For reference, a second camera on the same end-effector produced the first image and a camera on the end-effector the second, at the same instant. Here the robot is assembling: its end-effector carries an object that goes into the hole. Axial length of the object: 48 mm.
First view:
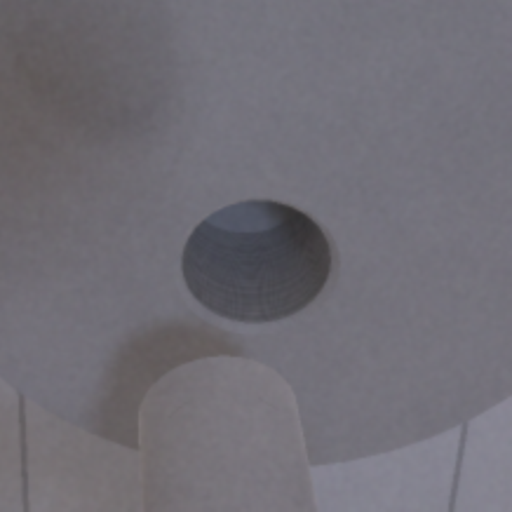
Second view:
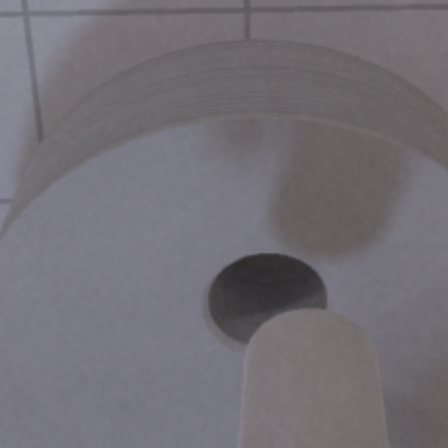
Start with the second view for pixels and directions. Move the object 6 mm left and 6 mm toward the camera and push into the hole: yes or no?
No. That move goes the wrong way. Tilt the object's tail end 4 deg right and 3 deg away from the camera, pivoting on its tip. Shift the object 6 mm left and 6 mm away from the camera. Then guide it straight in.
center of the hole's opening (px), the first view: x=256, y=268
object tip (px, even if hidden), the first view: x=216, y=403
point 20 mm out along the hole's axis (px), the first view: x=268, y=379
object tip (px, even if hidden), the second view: x=311, y=352
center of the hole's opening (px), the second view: x=268, y=306
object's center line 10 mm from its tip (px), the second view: x=312, y=406
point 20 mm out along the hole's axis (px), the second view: x=272, y=403
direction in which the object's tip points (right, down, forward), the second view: [0.07, -0.34, 0.94]
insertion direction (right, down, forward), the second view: [0.00, -0.38, 0.93]
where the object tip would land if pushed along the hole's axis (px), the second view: x=302, y=273
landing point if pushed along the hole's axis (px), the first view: x=212, y=307
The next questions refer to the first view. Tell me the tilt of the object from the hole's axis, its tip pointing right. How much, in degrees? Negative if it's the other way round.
-3
